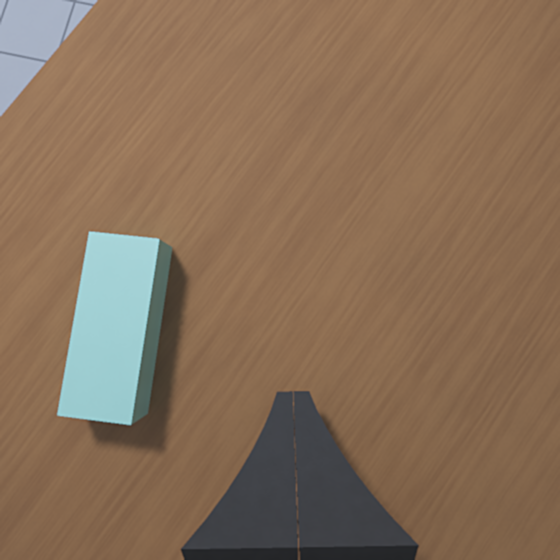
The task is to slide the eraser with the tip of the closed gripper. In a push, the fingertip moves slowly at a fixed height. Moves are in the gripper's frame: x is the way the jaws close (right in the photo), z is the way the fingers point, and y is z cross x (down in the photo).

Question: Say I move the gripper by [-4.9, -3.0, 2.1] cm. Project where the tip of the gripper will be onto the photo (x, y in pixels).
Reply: [137, 283]

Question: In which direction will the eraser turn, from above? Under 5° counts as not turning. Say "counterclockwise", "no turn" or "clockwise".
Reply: counterclockwise
